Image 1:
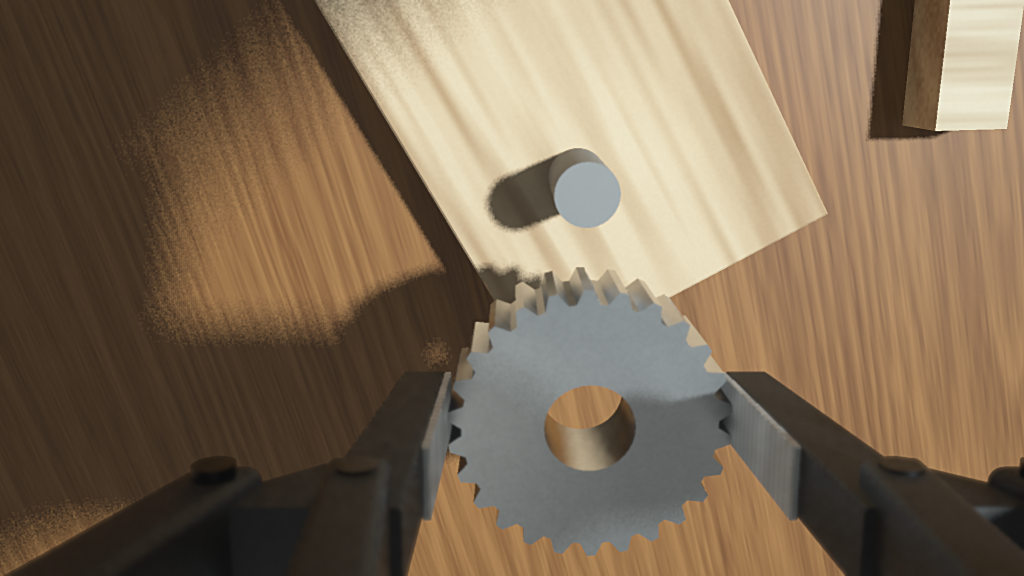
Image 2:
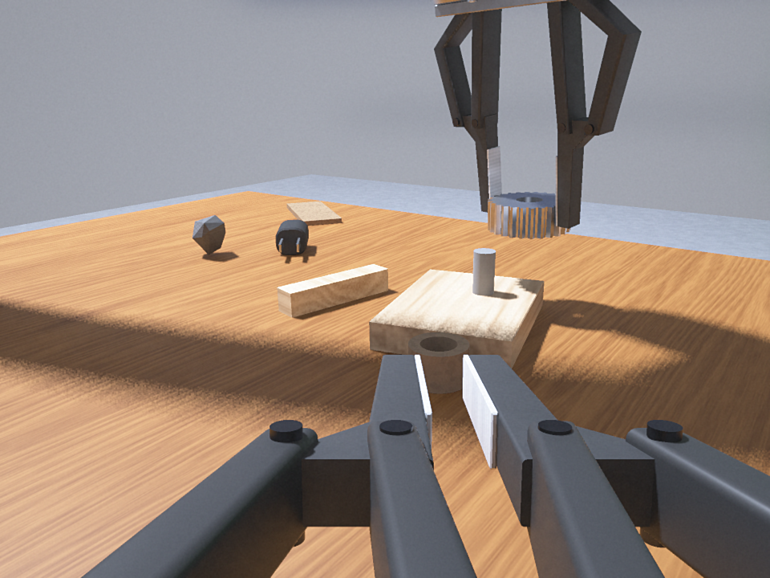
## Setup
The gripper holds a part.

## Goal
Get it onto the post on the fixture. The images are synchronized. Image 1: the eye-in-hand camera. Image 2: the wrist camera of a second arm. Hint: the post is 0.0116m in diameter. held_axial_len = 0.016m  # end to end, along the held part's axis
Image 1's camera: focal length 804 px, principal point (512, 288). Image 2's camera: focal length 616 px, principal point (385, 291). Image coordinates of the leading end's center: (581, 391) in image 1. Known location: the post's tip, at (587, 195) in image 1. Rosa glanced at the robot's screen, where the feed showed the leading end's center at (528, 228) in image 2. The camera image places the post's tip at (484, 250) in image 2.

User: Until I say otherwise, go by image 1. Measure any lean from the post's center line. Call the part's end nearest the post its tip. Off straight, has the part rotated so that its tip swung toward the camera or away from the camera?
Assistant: Away from the camera
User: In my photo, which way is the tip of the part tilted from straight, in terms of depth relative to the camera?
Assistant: Away from the camera
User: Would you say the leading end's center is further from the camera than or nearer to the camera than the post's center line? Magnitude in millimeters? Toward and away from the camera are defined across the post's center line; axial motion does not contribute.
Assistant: further, 31.8 mm
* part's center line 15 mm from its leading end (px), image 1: (589, 425)
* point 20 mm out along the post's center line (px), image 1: (599, 216)
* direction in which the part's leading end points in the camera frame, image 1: [0.00, -0.24, 0.97]
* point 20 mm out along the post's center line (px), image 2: (486, 213)
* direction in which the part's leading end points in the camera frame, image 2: [0.04, 0.94, 0.34]
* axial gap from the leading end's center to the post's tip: 7.1 mm
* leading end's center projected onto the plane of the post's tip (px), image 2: (527, 240)
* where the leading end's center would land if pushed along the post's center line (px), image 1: (578, 375)
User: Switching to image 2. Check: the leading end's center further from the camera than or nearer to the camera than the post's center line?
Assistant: further
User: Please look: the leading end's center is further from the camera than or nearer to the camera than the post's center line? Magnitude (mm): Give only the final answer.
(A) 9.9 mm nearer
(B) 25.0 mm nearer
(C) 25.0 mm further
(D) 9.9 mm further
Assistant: C
